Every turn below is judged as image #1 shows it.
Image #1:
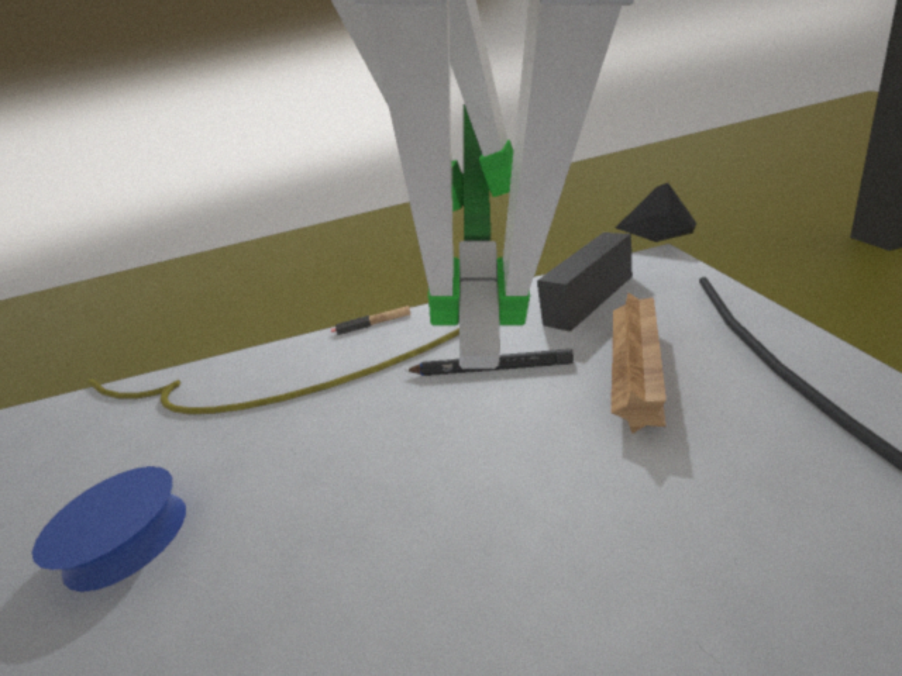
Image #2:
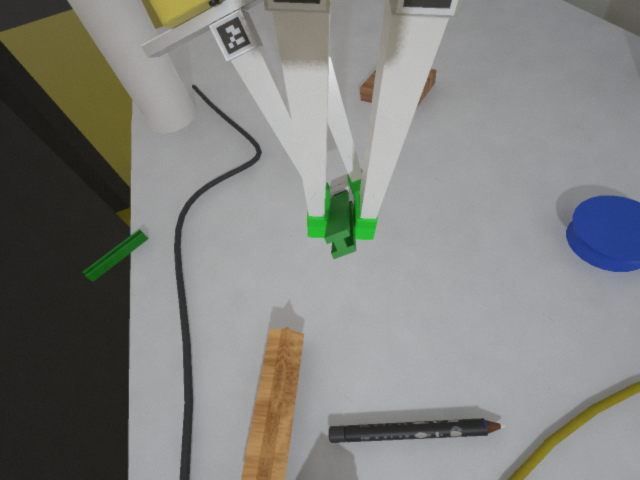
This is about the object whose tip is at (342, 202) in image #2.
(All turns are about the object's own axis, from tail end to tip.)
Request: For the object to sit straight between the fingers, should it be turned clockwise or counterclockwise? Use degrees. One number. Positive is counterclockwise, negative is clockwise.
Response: 24.9
